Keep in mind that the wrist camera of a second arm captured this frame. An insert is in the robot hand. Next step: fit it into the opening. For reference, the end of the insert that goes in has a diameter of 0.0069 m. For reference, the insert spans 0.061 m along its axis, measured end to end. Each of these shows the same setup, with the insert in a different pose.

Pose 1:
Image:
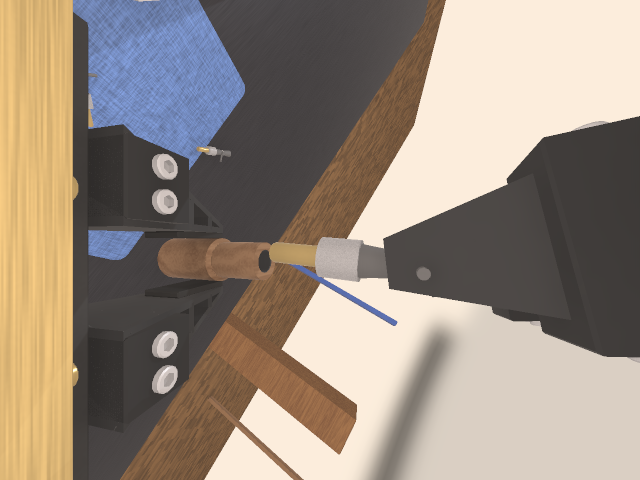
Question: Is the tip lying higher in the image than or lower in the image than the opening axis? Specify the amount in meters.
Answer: Higher, 0.0033 m

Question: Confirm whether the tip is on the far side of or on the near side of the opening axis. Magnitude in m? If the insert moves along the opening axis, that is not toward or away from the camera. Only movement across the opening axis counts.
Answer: Near side, 0.0030 m

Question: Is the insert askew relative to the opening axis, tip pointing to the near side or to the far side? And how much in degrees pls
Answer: Near side, 3 deg

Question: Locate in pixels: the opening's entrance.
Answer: (265, 261)

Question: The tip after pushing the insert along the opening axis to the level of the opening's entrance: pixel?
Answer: (260, 251)

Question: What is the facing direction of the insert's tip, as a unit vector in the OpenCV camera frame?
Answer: [-0.95, -0.08, 0.31]

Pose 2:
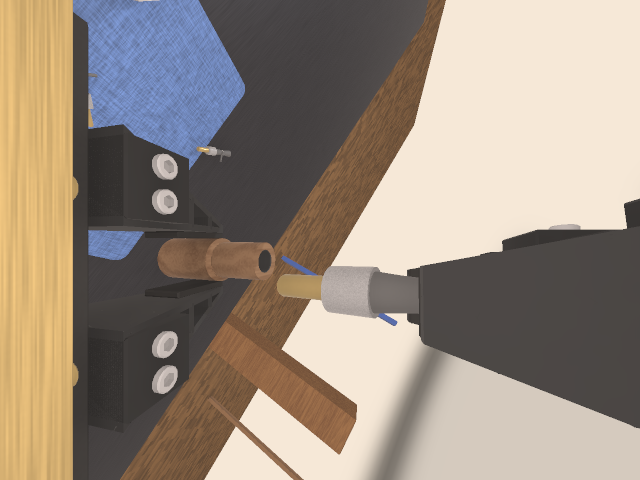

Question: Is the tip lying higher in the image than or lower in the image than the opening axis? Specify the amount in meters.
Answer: Lower, 0.0075 m

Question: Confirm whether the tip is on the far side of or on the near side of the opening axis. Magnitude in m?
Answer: Near side, 0.0063 m

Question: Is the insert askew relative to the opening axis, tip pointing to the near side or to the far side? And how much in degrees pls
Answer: Far side, 9 deg

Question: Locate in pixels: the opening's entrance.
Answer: (265, 261)

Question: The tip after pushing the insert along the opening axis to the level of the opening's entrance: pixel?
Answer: (252, 282)

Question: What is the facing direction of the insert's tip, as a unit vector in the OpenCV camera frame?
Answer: [-0.86, 0.03, 0.50]

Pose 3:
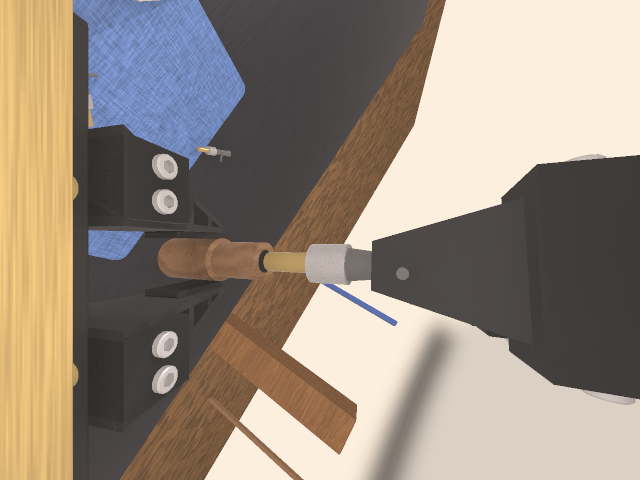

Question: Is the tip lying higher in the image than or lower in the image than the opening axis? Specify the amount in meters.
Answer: 0.0000 m

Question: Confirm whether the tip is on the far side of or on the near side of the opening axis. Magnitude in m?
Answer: 0.0000 m

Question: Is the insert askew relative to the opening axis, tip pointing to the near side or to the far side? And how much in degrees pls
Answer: 0 deg

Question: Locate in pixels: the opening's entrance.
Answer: (265, 261)

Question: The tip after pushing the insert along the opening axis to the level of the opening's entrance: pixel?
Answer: (265, 261)

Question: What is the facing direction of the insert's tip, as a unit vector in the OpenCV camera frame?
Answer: [-0.93, 0.00, 0.36]

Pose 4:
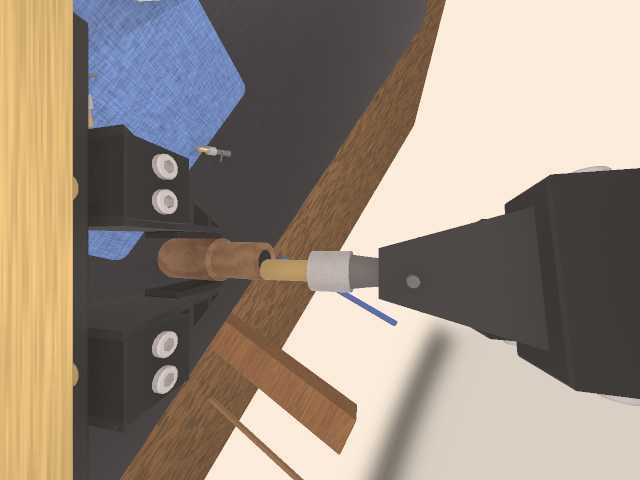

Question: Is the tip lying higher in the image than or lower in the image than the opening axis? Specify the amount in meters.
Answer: Lower, 0.0029 m

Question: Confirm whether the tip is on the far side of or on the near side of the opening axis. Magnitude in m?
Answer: Near side, 0.0037 m

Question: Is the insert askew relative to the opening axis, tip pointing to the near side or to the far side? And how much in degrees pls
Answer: Near side, 5 deg

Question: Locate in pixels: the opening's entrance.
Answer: (265, 261)

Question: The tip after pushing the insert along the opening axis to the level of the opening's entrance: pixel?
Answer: (258, 269)

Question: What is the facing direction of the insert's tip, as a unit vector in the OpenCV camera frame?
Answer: [-0.96, 0.01, 0.27]

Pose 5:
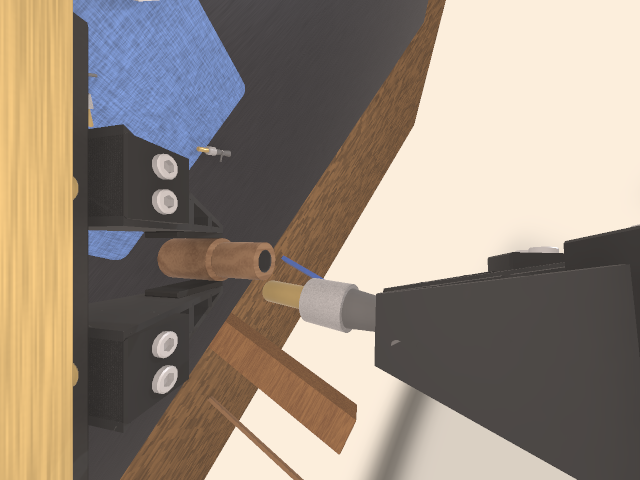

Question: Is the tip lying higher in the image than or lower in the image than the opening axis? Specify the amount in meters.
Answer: Lower, 0.0098 m

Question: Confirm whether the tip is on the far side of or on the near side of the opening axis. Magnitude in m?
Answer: Near side, 0.0038 m

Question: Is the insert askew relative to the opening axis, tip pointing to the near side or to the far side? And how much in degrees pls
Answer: Far side, 11 deg

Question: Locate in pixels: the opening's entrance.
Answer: (265, 261)

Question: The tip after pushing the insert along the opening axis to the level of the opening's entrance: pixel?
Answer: (256, 289)

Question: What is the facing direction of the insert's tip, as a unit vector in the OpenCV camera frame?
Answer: [-0.84, -0.05, 0.54]
